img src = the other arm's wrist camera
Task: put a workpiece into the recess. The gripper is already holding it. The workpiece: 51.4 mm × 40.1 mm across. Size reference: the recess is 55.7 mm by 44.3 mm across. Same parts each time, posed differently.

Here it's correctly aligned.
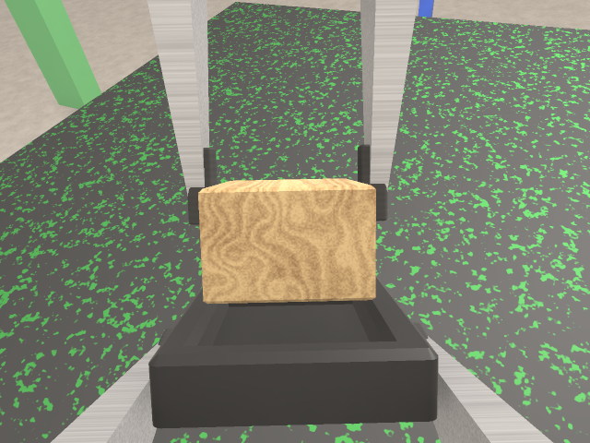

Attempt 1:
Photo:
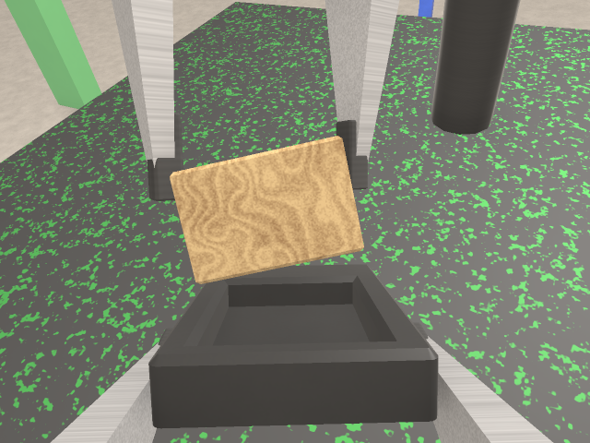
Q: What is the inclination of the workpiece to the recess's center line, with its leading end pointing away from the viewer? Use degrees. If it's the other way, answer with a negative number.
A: -1
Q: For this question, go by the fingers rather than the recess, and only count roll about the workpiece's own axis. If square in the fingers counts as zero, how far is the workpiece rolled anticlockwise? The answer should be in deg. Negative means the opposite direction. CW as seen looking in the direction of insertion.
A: -32
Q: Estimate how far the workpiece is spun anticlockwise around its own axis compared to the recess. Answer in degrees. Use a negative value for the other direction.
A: -2
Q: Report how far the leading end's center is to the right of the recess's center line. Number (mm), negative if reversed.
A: -1.2
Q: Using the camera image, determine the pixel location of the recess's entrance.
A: (290, 302)

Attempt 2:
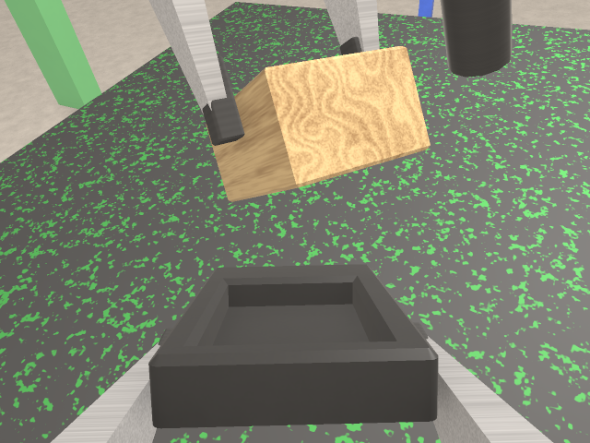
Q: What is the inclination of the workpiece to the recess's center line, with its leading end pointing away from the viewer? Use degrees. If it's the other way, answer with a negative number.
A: -1
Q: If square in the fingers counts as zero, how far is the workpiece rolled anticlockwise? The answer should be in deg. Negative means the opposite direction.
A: 0
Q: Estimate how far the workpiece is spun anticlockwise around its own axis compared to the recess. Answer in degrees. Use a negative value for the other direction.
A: +26
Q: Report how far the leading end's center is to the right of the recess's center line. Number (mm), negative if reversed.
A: +8.8
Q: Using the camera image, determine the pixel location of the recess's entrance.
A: (290, 302)

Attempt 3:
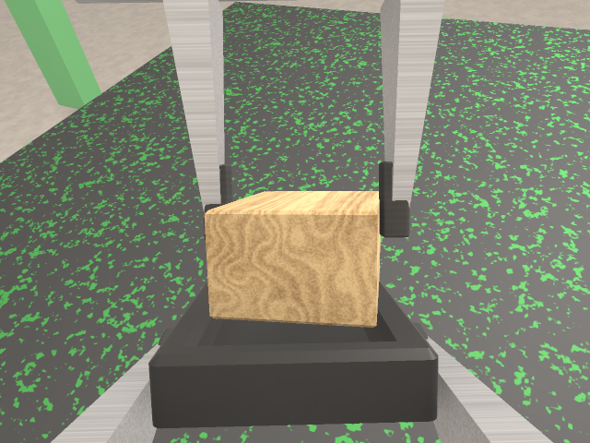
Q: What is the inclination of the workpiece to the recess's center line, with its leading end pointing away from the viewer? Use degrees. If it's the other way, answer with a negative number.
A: +1
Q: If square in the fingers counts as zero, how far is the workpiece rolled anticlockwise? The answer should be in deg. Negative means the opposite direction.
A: -12
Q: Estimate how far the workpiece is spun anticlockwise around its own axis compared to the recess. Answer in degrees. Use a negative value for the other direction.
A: -12
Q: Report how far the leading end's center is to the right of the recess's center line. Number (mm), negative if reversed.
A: +5.4
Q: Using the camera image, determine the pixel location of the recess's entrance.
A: (290, 302)

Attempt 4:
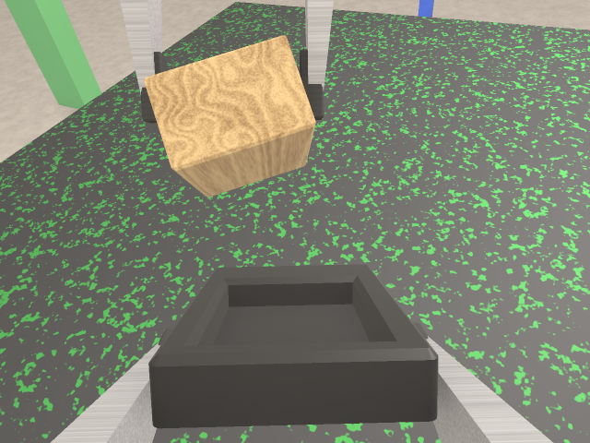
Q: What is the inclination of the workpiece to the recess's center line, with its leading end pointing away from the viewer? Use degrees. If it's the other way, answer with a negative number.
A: -13
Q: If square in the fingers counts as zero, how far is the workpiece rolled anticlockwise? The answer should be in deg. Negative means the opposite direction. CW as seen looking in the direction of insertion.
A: +1
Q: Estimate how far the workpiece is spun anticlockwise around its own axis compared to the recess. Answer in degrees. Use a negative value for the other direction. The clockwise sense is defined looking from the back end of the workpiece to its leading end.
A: +3
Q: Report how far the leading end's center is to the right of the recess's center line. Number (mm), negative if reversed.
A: -10.6
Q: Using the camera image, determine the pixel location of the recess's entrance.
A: (290, 302)

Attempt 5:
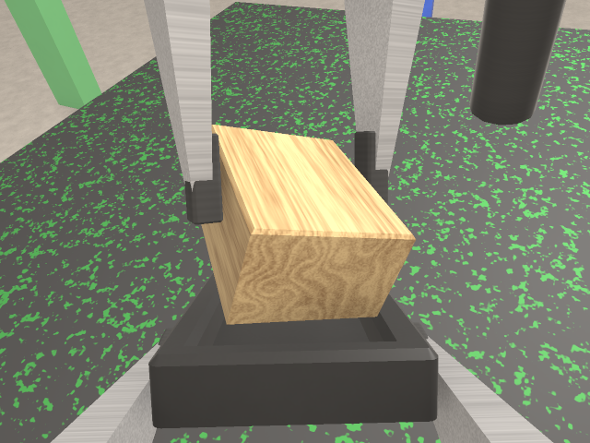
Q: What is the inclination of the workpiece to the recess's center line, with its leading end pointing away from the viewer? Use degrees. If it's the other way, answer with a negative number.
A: +25
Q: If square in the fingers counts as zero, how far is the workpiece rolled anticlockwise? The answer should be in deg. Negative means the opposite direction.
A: -6
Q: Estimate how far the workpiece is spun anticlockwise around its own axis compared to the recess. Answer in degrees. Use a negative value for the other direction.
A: +21
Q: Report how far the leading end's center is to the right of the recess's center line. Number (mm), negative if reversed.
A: -3.5
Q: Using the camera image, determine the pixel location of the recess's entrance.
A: (290, 302)

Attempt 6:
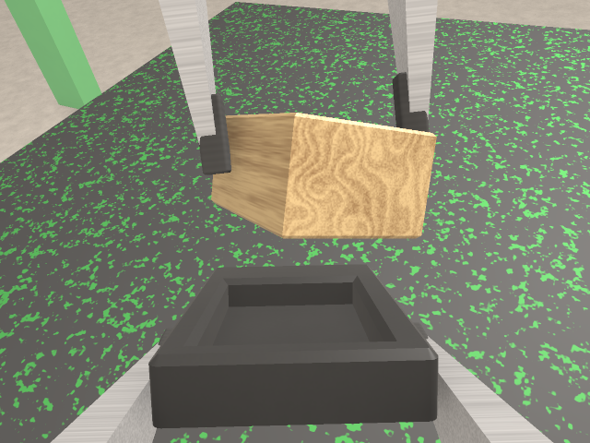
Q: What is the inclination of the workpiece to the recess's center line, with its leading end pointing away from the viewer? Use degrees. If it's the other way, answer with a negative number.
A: +2
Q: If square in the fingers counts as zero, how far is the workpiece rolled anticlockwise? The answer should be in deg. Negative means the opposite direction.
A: +27
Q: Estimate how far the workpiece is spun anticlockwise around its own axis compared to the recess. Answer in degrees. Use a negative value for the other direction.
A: +27
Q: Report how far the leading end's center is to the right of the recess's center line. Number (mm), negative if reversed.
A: +4.8
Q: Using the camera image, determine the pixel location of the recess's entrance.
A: (290, 302)

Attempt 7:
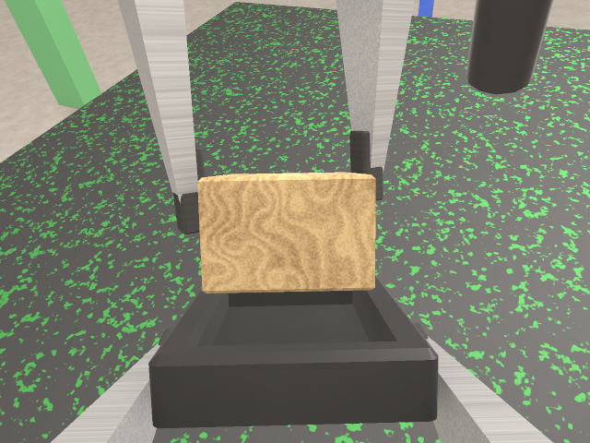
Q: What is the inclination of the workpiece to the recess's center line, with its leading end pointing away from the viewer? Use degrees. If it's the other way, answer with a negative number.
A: 0
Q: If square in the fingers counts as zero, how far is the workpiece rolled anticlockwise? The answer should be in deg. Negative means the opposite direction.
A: -25
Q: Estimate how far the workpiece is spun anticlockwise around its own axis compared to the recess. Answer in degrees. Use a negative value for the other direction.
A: 0
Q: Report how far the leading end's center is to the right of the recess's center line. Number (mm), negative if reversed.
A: -0.1
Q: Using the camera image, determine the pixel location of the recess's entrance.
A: (290, 302)
